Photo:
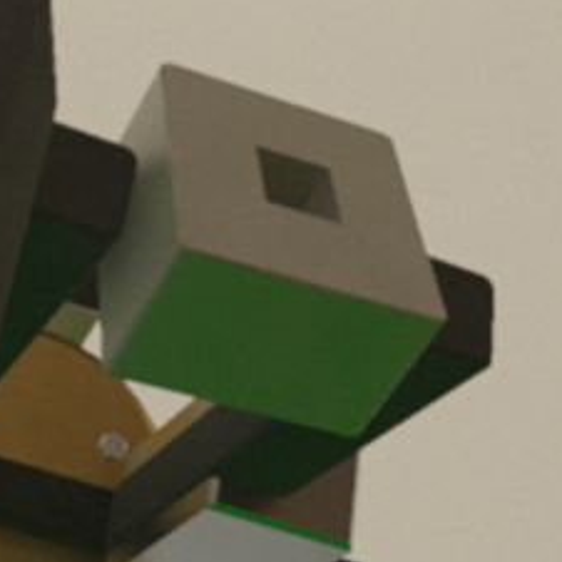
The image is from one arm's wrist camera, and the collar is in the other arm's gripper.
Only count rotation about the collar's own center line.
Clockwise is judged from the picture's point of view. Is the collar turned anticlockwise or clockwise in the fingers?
Anticlockwise
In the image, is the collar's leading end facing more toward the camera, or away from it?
Toward
